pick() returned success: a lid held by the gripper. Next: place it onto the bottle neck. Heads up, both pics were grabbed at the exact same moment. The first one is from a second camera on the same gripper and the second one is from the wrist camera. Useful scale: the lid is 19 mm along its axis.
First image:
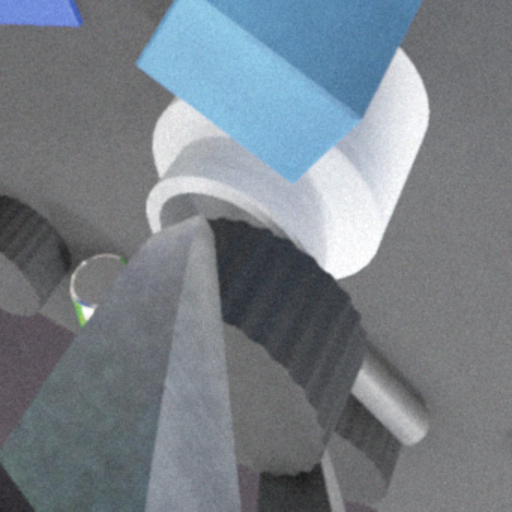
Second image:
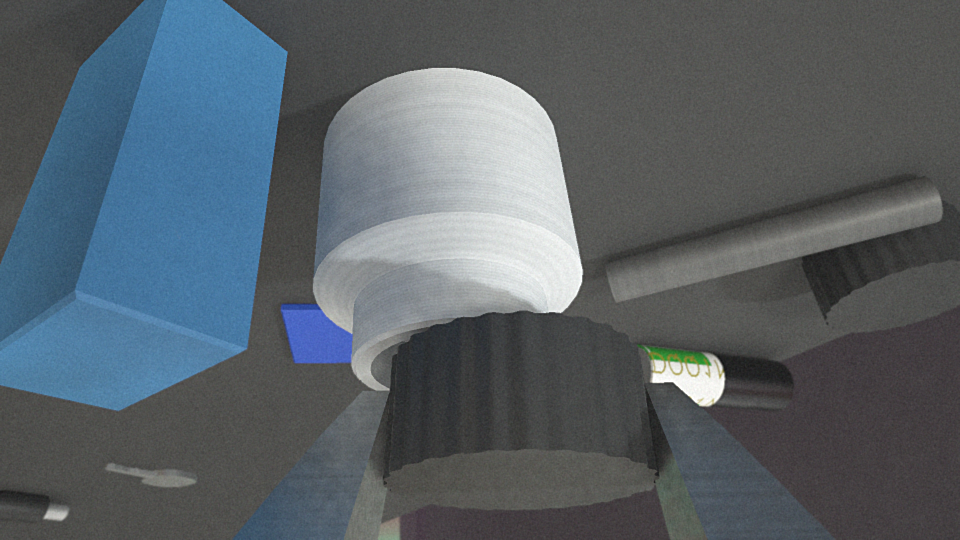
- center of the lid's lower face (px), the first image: (263, 302)
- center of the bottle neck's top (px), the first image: (226, 249)
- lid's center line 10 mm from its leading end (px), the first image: (238, 344)
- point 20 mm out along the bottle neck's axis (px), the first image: (174, 337)
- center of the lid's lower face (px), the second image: (514, 367)
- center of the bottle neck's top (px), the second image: (454, 367)
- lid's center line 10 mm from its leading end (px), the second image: (517, 425)
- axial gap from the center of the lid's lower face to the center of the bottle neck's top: 3.0 mm
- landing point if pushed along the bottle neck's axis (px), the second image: (513, 351)
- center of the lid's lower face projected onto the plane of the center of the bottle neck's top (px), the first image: (269, 289)
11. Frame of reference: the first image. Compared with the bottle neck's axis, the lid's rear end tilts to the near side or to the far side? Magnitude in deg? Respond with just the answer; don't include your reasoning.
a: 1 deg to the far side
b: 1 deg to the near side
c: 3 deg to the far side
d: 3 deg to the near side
d
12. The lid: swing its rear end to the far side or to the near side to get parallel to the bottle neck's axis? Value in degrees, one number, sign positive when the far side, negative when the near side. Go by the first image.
3
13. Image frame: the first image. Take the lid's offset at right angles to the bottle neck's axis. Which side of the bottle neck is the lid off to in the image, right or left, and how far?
Right, 11.0 mm
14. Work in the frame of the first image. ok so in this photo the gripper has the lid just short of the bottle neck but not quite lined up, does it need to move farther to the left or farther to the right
farther to the left
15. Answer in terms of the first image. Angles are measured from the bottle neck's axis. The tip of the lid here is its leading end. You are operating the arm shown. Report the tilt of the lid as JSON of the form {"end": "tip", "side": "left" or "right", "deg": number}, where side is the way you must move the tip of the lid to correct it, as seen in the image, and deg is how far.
{"end": "tip", "side": "left", "deg": 3}
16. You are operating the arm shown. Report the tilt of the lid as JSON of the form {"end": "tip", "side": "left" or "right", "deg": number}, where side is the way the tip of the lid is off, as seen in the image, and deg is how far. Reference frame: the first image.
{"end": "tip", "side": "right", "deg": 3}
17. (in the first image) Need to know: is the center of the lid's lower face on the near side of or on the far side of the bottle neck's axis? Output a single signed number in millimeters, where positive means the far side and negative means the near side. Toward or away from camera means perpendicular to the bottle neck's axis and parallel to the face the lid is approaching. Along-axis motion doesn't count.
4.0
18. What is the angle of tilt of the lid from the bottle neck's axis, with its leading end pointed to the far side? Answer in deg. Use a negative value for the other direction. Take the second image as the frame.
0
